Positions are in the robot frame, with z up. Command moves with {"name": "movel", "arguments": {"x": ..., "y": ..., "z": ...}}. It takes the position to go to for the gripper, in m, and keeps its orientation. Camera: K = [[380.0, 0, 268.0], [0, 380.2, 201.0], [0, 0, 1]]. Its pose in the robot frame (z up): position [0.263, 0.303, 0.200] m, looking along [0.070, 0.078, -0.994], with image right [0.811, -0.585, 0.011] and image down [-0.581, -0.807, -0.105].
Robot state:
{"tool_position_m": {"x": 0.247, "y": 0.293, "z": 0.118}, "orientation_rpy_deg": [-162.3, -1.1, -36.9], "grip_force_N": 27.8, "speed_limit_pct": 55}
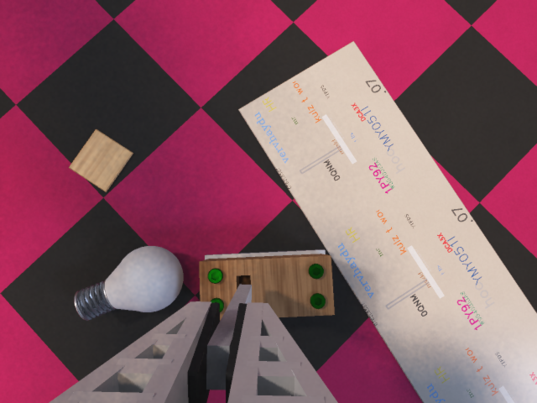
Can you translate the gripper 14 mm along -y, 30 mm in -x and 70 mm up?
{"name": "movel", "arguments": {"x": 0.217, "y": 0.279, "z": 0.188}}
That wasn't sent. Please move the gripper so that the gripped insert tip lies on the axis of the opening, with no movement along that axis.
{"name": "movel", "arguments": {"x": 0.247, "y": 0.295, "z": 0.118}}
